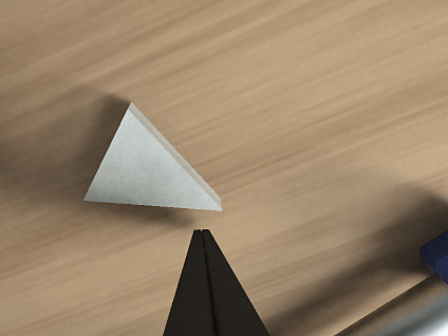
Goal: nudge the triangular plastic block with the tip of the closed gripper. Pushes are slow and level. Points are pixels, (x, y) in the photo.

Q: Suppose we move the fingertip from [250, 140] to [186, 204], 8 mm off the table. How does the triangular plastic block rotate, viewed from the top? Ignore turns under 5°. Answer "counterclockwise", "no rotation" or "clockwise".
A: clockwise
